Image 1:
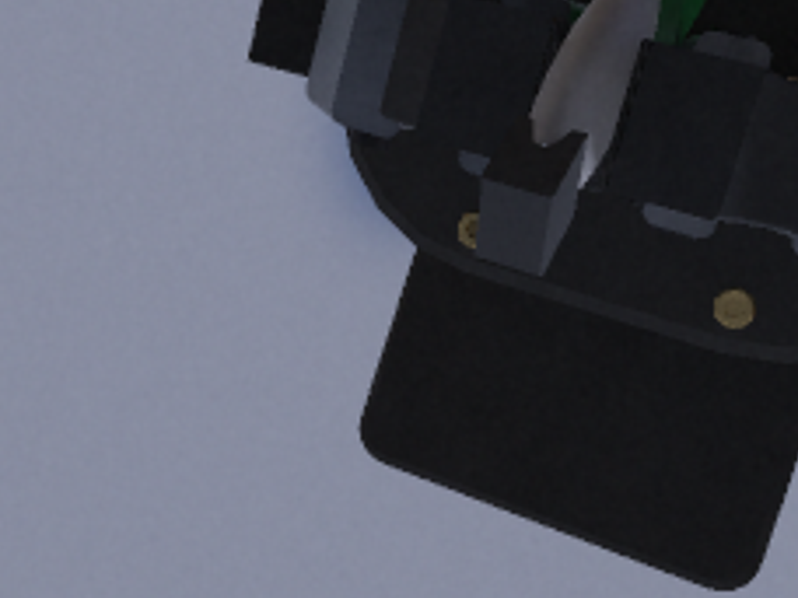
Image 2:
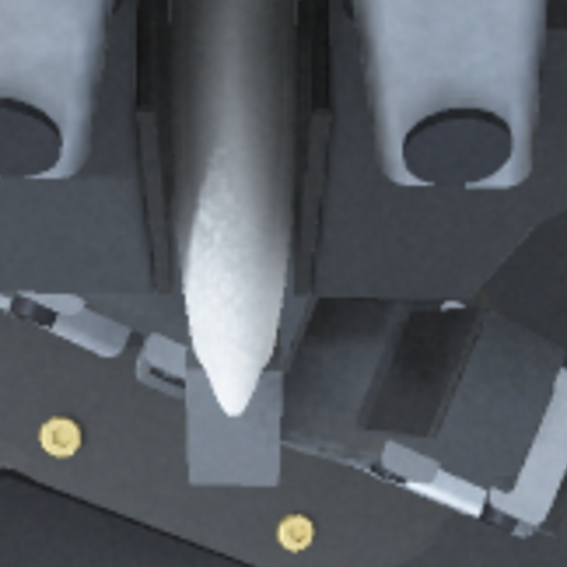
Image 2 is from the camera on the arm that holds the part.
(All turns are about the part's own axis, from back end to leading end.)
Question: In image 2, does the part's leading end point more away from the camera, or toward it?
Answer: away

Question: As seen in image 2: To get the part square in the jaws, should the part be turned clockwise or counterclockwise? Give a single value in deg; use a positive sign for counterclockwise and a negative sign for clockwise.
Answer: 0
